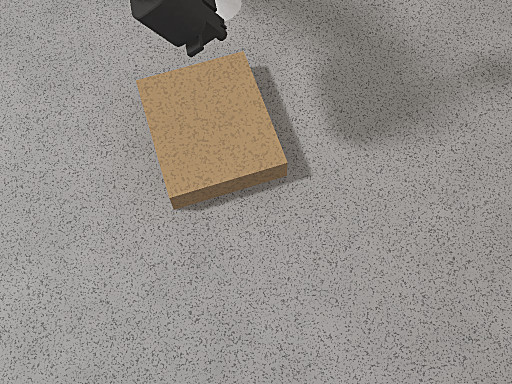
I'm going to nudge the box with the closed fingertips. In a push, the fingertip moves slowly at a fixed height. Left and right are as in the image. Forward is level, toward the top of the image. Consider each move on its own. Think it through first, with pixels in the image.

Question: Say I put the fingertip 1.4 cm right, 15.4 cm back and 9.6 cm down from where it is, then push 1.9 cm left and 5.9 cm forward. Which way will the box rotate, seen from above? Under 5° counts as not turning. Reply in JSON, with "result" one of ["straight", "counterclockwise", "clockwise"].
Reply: Center of mass: [210, 127]
Path: [240, 223] to [222, 169]
Looking along the push, its line passes 0.2 cm left of the center of mass.
That leaves almost no lever to turn it.
Answer: {"result": "straight"}

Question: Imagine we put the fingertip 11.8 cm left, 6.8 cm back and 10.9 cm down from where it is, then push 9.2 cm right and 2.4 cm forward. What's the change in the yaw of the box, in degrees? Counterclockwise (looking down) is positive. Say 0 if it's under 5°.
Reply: Center of mass: [210, 127]
Path: [116, 153] to [204, 132]
The line of the push goes through the center of mass.
That leaves almost no lever to turn it.
Answer: 0

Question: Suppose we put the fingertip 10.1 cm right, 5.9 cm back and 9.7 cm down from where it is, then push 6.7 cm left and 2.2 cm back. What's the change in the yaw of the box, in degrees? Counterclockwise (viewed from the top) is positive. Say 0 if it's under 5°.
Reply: Center of mass: [210, 127]
Path: [325, 137] to [260, 156]
Looking along the push, its line passes 5.3 cm left of the center of mass.
Pushing on the left turns it clockwise.
Answer: -15

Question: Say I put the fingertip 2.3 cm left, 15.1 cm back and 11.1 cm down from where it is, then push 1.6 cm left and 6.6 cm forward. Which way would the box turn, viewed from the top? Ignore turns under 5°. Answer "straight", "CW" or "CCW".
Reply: Center of mass: [210, 127]
Path: [203, 226] to [190, 167]
Looking along the push, its line passes 2.9 cm left of the center of mass.
Pushing on the left turns it clockwise.
Answer: CW

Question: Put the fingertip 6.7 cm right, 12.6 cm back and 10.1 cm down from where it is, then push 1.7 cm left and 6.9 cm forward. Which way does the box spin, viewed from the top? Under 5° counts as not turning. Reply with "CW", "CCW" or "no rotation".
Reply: Center of mass: [210, 127]
Path: [293, 198] to [275, 138]
Looking along the push, its line passes 6.3 cm right of the center of mass.
Pushing on the right turns it counterclockwise.
Answer: CCW
